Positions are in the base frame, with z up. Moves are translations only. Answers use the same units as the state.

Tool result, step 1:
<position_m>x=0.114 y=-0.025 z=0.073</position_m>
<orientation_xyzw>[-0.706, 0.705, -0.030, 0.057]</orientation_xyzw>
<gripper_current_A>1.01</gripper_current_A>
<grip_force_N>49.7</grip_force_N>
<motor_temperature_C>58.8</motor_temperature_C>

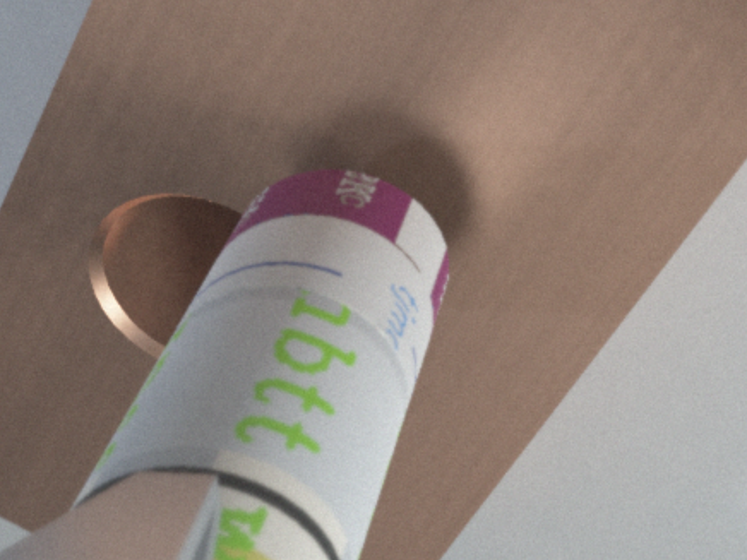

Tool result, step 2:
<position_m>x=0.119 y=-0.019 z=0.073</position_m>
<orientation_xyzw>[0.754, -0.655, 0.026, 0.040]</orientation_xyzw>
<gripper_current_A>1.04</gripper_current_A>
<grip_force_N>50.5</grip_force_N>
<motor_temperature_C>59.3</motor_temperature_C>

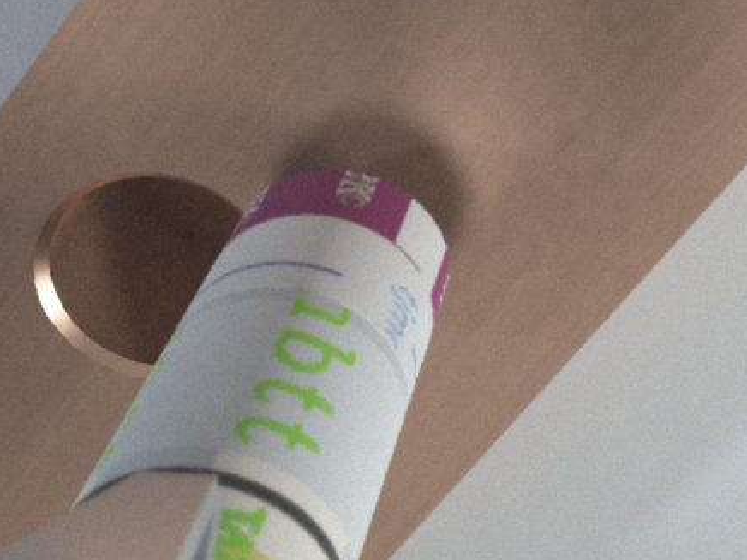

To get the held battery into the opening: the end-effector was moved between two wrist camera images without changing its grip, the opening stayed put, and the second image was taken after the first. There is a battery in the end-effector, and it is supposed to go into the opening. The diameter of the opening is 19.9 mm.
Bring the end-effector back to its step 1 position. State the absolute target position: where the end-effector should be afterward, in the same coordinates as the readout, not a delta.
x=0.114 y=-0.025 z=0.073
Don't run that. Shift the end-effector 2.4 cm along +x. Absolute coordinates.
x=0.143 y=-0.019 z=0.073
